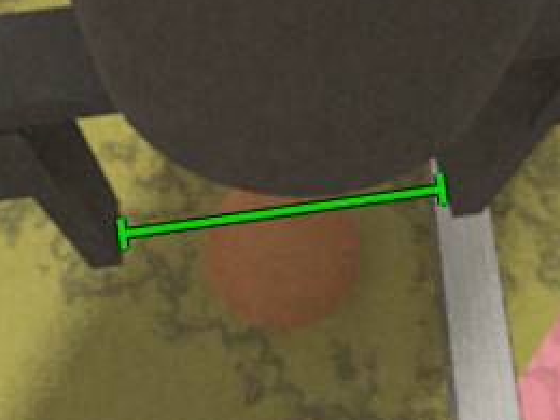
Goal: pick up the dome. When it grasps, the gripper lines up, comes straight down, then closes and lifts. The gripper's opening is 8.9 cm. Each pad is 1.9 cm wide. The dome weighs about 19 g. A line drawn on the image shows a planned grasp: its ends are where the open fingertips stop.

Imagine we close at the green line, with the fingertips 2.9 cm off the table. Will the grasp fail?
Yes.
